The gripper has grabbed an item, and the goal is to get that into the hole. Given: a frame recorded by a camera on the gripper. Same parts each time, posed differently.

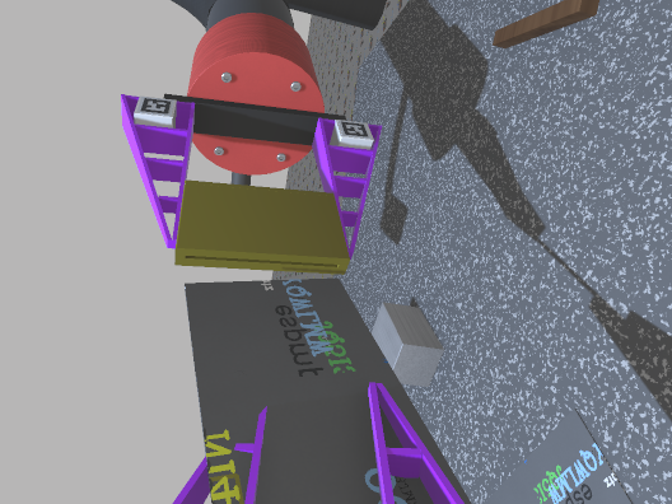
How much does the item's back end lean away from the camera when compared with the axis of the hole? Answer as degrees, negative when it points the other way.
-11

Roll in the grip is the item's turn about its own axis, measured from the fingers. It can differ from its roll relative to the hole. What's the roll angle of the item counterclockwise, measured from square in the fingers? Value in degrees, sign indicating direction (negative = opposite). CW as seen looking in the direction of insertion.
-11

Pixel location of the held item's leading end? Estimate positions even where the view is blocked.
(265, 281)

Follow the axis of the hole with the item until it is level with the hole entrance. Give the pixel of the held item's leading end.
(264, 261)

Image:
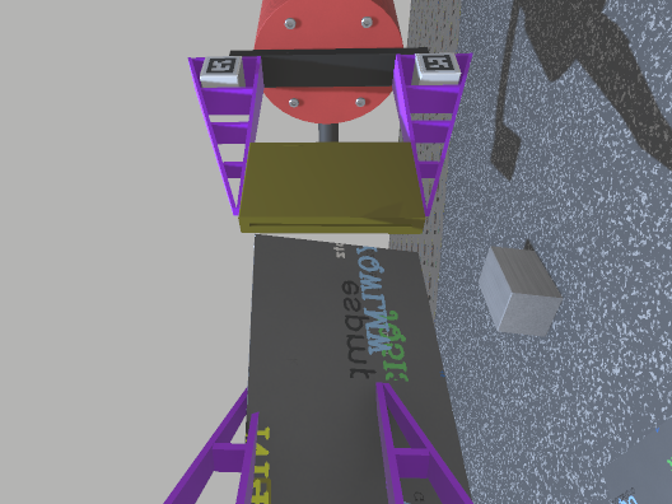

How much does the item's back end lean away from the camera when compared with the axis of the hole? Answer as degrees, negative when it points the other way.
+3

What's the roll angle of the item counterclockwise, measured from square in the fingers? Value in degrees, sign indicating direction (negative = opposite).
-15

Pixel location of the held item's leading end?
(338, 243)

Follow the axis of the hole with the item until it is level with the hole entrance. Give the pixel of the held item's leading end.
(338, 221)

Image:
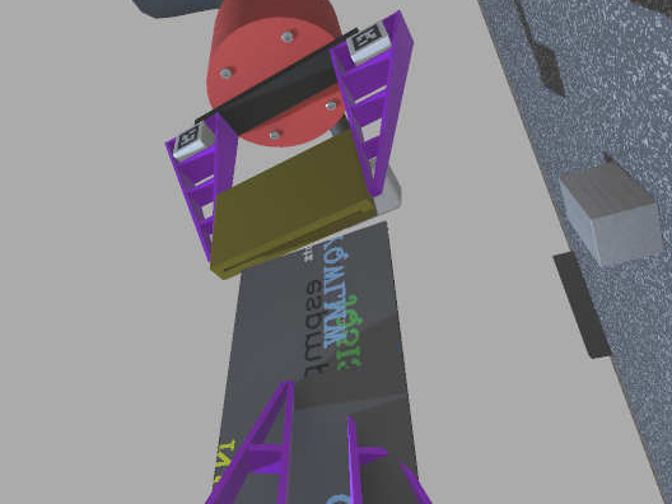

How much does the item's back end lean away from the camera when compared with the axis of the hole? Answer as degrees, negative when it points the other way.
+3

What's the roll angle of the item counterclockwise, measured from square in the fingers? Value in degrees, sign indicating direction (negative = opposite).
+30

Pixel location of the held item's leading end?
(309, 247)

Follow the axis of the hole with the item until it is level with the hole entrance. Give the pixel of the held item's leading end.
(307, 233)

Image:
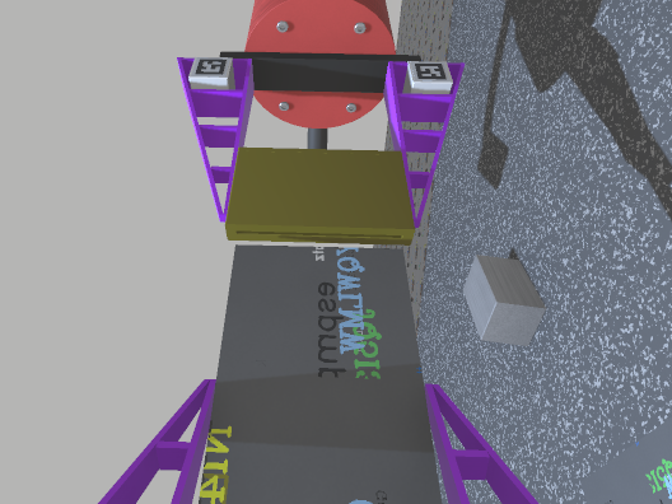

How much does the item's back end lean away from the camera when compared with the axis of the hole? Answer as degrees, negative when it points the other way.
0

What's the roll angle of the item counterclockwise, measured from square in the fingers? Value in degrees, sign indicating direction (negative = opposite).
-2

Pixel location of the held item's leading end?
(318, 247)

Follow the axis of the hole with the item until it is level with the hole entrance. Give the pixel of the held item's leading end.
(319, 234)

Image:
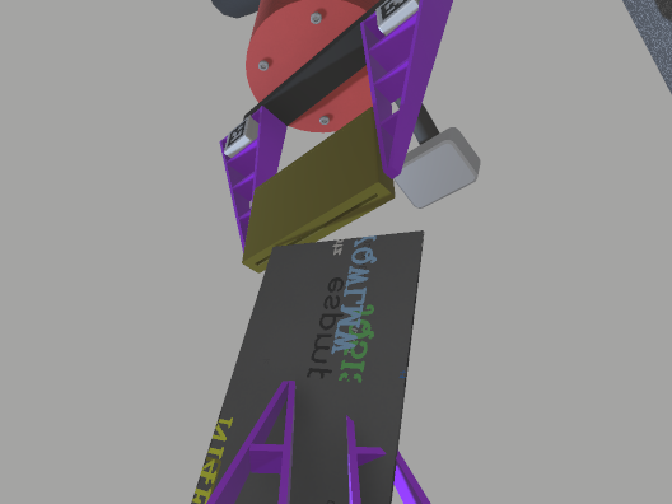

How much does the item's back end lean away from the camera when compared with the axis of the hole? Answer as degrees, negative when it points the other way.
+10

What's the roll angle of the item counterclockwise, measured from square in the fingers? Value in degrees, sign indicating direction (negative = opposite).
+32

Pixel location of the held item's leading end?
(340, 239)

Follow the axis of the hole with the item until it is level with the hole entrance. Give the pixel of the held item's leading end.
(340, 222)

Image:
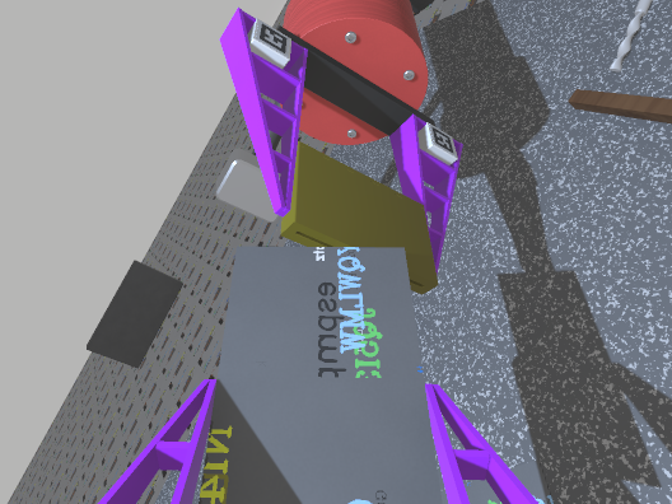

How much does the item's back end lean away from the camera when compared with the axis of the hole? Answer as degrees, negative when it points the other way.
-1

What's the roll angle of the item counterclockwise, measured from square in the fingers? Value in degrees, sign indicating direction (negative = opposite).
0

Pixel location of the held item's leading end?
(319, 247)

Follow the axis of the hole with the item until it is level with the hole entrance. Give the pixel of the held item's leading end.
(319, 243)
